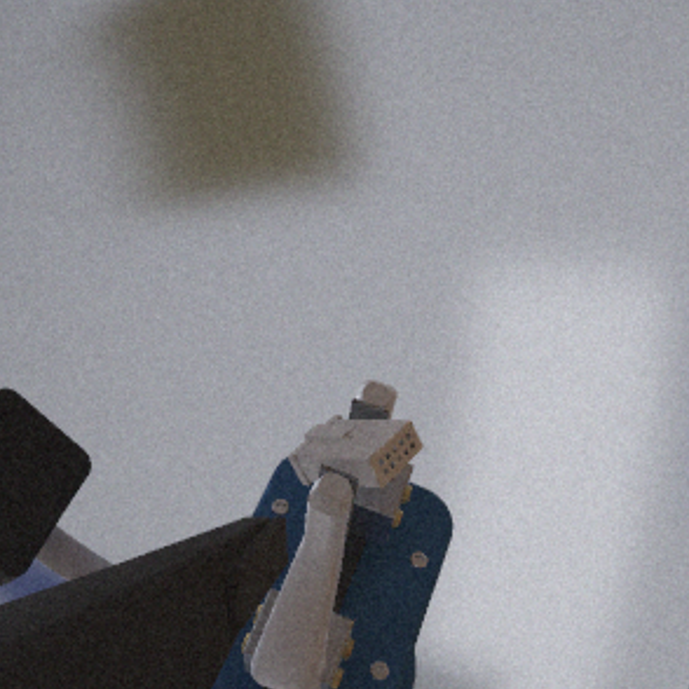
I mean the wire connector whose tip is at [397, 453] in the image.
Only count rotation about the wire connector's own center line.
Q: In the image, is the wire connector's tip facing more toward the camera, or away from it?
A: Toward

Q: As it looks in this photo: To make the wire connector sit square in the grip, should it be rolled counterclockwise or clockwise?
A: Counterclockwise

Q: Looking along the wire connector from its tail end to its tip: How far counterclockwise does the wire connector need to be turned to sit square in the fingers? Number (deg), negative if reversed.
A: -16

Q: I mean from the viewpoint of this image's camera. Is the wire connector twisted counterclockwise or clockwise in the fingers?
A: Clockwise
